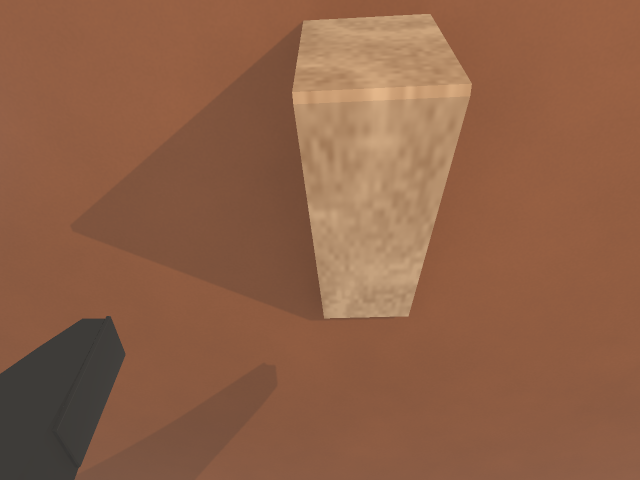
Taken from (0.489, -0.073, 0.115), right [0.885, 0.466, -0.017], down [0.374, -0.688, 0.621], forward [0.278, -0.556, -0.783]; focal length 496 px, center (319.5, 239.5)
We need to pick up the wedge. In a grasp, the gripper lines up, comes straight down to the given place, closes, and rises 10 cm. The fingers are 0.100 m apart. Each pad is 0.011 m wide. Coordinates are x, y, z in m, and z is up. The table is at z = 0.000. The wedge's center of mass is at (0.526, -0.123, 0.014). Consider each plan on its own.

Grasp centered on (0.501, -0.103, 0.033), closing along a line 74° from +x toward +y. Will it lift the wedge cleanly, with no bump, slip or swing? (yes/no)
no

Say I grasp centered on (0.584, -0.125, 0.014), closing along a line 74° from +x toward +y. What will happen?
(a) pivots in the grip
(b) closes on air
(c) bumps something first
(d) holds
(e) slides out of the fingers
b

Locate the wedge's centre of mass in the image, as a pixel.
(369, 179)

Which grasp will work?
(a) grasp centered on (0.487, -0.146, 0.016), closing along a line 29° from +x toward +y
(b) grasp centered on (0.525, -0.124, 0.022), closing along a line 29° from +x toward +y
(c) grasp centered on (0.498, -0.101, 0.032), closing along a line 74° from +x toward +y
(b)

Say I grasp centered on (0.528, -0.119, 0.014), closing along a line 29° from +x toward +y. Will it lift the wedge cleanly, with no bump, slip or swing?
Yes.

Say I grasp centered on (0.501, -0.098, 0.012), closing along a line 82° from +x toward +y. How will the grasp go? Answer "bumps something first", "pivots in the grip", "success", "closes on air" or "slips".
slips
